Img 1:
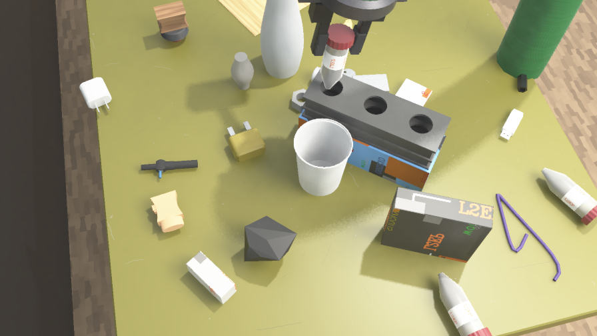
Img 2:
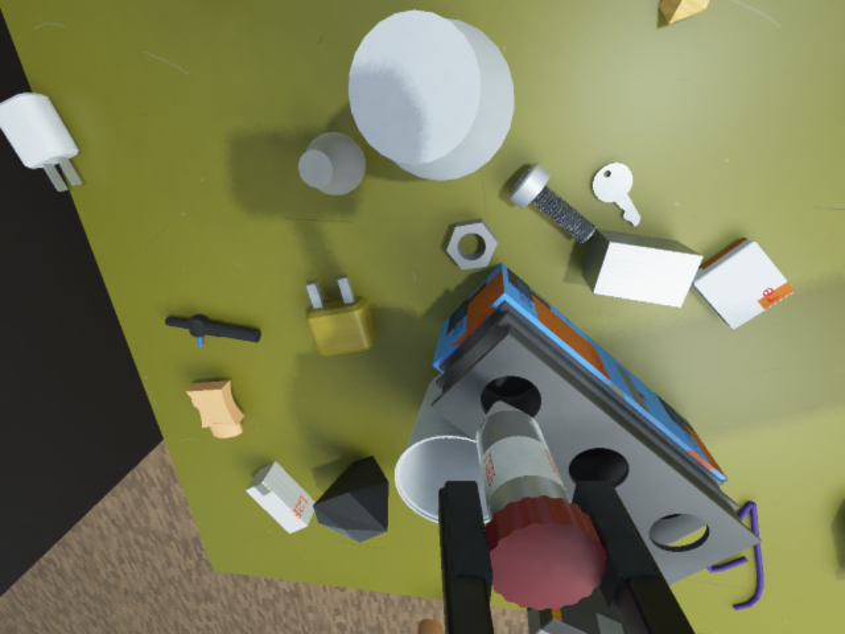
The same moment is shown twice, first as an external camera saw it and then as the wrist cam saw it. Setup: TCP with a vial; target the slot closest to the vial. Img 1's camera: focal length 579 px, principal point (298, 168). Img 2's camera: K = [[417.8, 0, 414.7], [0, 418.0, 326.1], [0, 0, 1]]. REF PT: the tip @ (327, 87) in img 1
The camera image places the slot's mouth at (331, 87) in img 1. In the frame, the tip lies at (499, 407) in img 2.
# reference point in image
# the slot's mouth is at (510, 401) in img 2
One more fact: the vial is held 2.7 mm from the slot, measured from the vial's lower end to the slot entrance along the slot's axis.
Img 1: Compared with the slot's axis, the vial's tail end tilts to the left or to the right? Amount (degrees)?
Right, 4.9°
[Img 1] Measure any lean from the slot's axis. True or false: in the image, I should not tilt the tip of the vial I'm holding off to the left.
True
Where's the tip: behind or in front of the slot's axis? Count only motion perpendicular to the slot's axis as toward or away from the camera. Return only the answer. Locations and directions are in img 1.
In front
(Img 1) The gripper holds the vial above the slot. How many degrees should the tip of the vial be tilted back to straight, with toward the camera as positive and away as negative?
-6.9°
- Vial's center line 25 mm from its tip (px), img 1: (331, 71)
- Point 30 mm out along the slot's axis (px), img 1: (333, 70)
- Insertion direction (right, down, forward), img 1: [-0.02, 0.50, 0.86]
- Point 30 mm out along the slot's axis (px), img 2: (514, 446)
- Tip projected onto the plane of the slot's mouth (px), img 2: (499, 403)
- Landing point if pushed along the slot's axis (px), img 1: (327, 88)
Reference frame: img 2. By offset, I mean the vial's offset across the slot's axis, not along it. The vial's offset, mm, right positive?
-5.1 mm
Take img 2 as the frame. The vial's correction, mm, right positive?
5.1 mm
